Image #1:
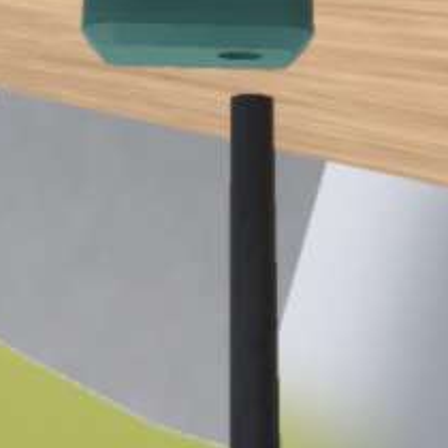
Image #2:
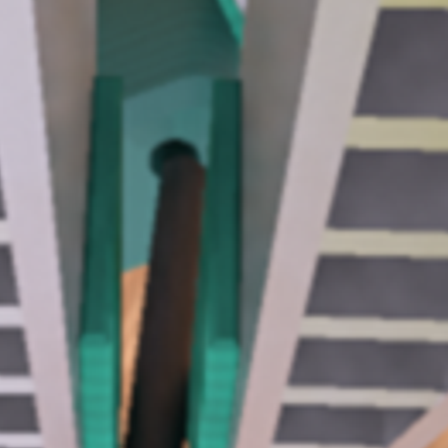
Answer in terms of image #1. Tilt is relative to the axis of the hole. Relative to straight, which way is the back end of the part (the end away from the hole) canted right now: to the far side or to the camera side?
Camera side
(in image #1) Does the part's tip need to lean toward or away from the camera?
It needs to lean toward the camera.
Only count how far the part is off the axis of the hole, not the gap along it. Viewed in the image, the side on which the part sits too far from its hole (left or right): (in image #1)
Right
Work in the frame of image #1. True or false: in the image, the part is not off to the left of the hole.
True
